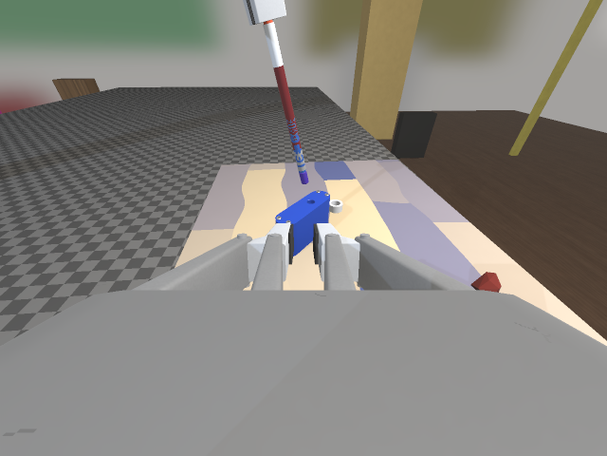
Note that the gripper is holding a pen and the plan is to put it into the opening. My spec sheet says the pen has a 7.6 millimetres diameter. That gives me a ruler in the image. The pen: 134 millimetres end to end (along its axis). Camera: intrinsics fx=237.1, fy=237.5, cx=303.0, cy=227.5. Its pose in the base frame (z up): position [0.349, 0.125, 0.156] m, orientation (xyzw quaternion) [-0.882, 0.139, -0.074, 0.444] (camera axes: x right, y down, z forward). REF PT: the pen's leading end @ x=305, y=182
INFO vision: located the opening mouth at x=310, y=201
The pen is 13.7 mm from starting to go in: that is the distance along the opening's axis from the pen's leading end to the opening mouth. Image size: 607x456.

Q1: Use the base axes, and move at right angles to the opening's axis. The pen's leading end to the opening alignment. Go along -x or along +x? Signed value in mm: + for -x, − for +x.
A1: -1.1
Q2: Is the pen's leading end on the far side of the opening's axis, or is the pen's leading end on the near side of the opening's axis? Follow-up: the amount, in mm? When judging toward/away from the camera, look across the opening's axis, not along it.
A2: Far side, 13.1 mm
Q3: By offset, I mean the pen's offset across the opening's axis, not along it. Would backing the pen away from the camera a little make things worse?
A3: Yes
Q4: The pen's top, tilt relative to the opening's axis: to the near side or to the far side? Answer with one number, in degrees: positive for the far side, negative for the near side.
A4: -6
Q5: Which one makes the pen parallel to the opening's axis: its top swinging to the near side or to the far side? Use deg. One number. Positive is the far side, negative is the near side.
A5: 6
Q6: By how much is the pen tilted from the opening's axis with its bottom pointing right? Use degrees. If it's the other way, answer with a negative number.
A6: 12
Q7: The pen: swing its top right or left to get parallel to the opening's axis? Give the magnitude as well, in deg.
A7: Right, 12°
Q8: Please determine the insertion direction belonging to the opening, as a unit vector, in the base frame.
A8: [0.00, 0.00, -1.00]
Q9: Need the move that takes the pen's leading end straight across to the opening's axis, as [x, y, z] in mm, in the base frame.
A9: [1.1, -14.3, 0.0]
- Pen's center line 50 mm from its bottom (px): x=293, y=133
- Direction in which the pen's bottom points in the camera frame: [0.20, 0.73, 0.66]
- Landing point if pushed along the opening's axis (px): x=305, y=195
